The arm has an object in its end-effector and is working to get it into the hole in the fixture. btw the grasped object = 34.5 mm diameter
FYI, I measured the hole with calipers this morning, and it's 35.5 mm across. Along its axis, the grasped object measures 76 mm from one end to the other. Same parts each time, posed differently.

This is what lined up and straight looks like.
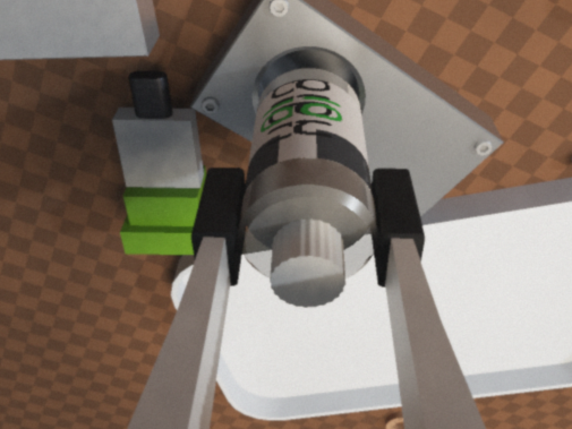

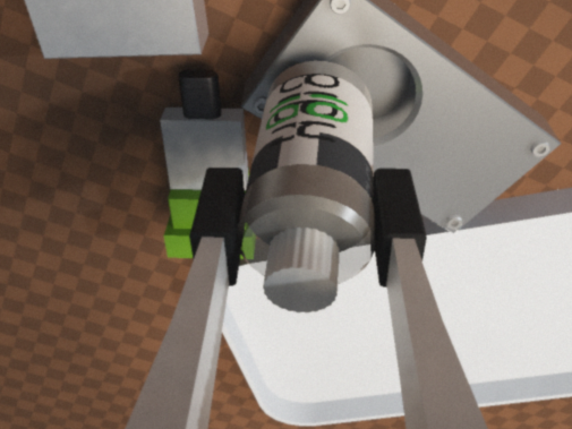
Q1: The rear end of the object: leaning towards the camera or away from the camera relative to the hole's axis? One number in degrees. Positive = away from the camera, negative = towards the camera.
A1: 5
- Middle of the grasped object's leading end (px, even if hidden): (319, 103)

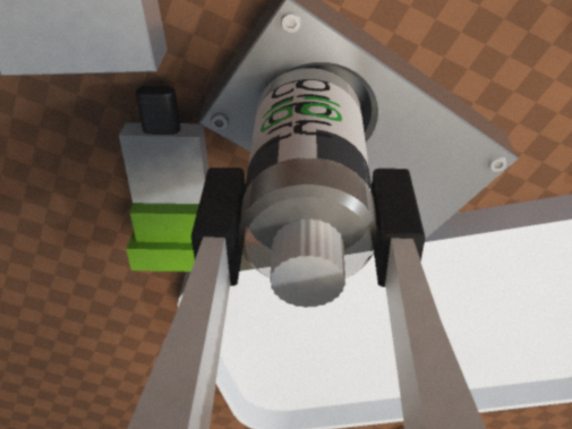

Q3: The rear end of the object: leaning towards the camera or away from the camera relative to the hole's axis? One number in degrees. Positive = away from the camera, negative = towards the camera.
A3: 0
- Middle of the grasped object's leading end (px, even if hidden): (308, 112)

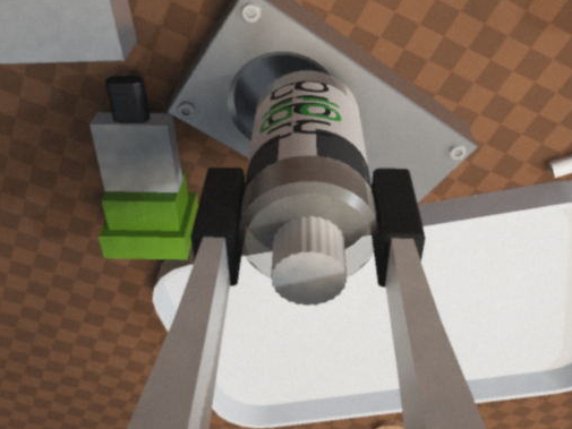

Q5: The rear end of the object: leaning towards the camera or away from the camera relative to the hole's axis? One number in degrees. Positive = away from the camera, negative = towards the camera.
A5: 0
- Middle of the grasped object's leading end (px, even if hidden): (307, 115)

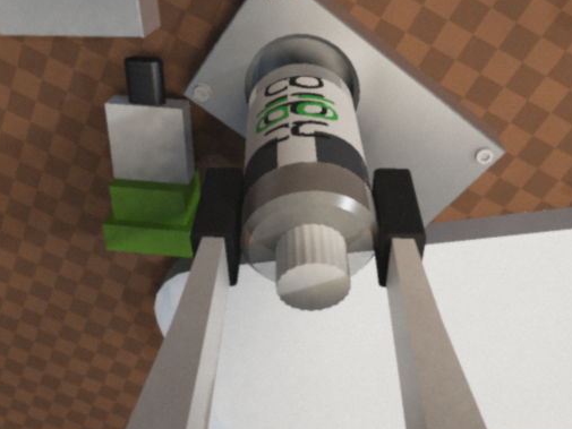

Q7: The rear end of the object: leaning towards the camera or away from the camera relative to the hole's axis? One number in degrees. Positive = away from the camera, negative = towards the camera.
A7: 9
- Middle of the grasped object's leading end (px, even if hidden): (300, 107)

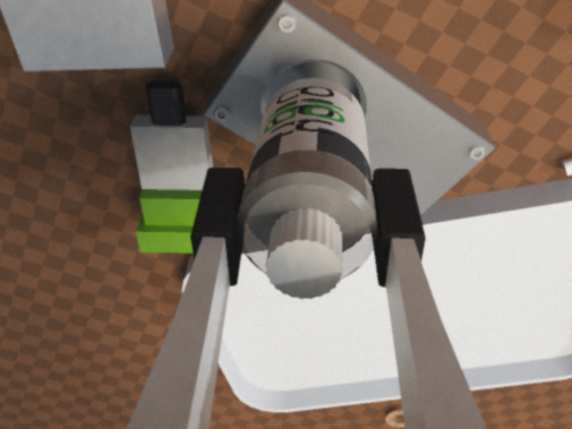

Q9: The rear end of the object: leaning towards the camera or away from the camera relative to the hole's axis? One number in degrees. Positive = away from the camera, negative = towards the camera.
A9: -6
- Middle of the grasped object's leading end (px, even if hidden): (313, 123)

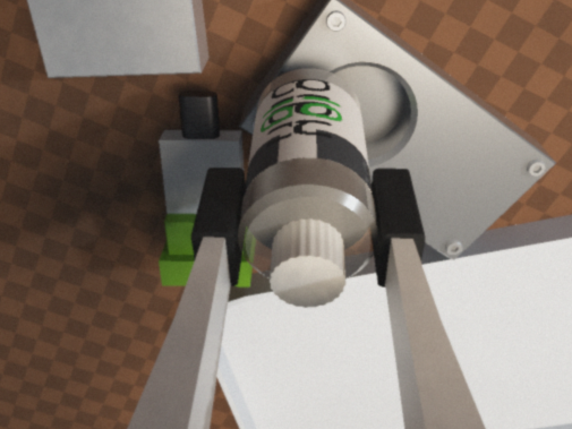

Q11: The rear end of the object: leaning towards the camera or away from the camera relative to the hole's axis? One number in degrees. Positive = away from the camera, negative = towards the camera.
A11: 8
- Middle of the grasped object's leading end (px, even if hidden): (308, 112)

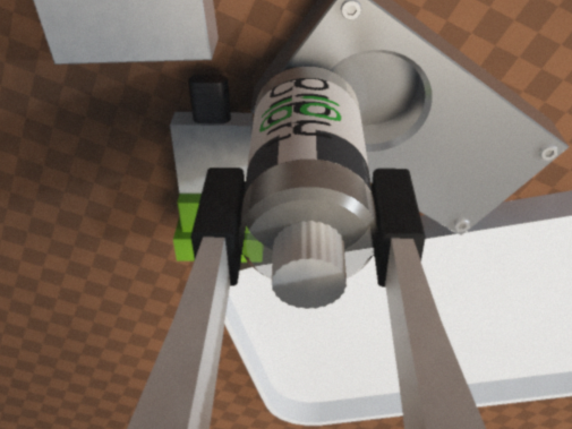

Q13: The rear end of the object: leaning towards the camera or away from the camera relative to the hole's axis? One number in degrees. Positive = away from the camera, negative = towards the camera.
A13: 1
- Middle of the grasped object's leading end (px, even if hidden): (307, 110)
